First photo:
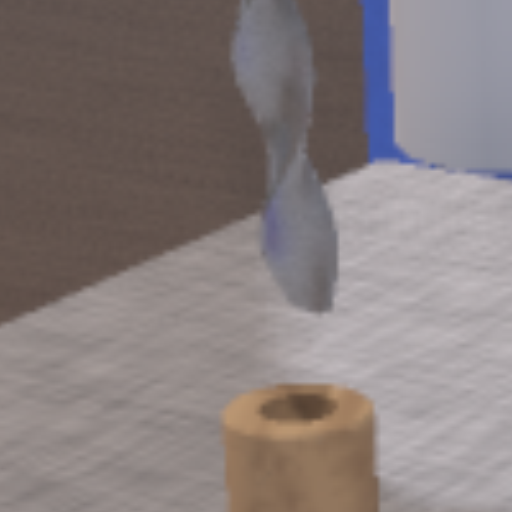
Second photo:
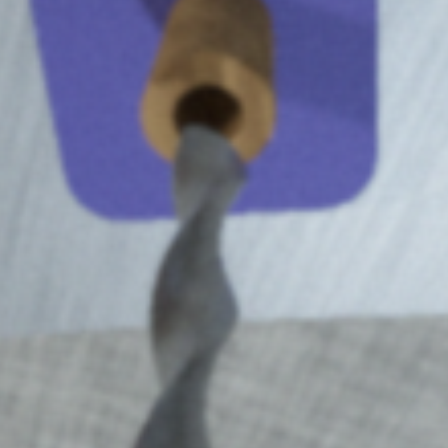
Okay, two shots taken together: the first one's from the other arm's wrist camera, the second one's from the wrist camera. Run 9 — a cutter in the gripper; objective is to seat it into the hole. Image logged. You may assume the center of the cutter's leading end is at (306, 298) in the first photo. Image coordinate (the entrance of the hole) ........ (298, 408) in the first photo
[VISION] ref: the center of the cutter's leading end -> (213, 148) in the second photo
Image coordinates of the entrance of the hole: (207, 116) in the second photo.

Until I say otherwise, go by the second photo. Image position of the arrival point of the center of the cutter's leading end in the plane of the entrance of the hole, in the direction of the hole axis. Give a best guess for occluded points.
(218, 108)
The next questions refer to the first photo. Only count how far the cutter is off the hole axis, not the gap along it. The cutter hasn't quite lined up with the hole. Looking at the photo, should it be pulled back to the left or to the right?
It should be pulled back to the left.
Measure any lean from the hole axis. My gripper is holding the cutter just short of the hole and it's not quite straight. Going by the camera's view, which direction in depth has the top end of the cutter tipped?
Toward the camera
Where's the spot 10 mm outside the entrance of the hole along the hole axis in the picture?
(293, 315)
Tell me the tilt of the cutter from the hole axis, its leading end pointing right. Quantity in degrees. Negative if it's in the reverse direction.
5
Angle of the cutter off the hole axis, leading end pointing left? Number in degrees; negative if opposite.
-5
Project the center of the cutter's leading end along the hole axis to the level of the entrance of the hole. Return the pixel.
(312, 405)
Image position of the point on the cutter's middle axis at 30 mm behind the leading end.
(267, 28)
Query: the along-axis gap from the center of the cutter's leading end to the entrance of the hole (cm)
1.15 cm
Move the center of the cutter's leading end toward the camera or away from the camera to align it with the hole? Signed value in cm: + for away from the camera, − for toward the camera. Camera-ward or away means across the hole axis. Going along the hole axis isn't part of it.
-0.06
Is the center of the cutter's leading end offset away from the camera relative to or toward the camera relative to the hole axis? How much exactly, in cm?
Away, 0.06 cm
